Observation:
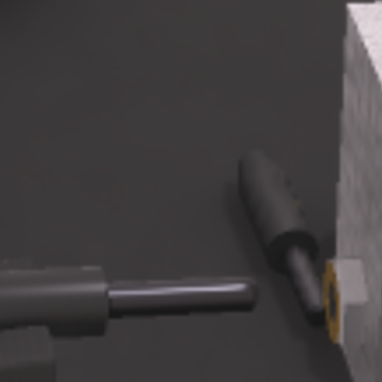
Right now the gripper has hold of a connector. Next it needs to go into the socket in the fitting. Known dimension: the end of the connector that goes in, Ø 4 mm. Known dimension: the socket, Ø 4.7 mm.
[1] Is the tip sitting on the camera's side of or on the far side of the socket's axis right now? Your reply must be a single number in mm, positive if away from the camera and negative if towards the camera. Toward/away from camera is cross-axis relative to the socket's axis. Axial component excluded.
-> 1.2

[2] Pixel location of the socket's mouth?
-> [332, 301]

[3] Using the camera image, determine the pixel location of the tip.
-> [255, 293]

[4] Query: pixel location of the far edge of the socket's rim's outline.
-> [328, 302]

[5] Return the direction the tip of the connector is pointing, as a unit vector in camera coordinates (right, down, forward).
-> [0.97, -0.03, 0.25]

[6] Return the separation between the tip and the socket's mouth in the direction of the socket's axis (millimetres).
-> 8.6 mm

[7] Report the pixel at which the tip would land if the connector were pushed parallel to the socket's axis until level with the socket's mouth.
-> [329, 288]

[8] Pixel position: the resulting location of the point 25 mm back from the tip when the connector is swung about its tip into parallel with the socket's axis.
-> [37, 307]

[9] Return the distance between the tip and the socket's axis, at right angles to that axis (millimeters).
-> 1.9 mm

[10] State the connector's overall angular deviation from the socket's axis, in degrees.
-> 5.6 deg
